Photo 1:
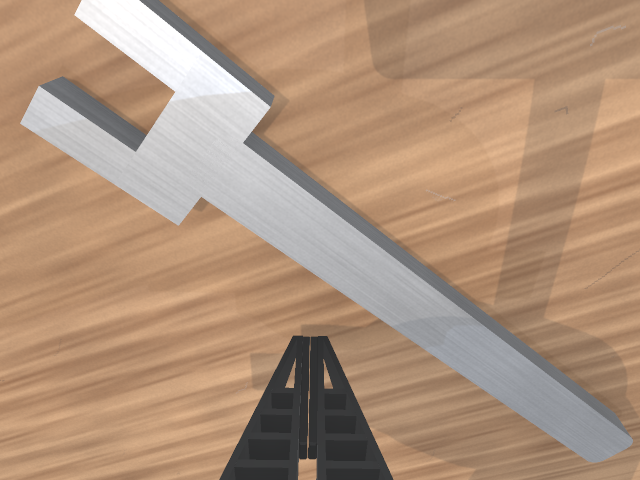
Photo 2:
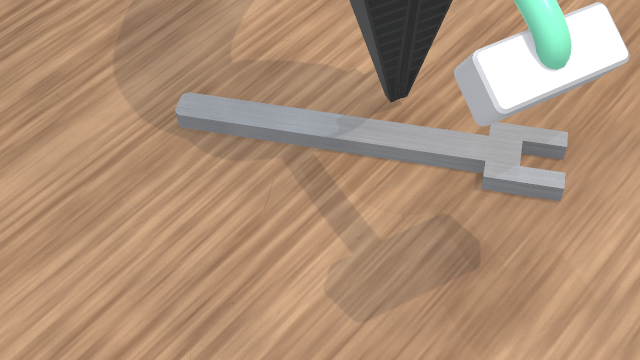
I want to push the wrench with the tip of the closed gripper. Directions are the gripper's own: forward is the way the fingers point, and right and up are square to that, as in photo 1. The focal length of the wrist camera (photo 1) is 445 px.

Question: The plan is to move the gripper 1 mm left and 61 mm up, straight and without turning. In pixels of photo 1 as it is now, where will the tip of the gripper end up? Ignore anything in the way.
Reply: [309, 171]

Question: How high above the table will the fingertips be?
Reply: 7 mm

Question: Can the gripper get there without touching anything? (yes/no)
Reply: no
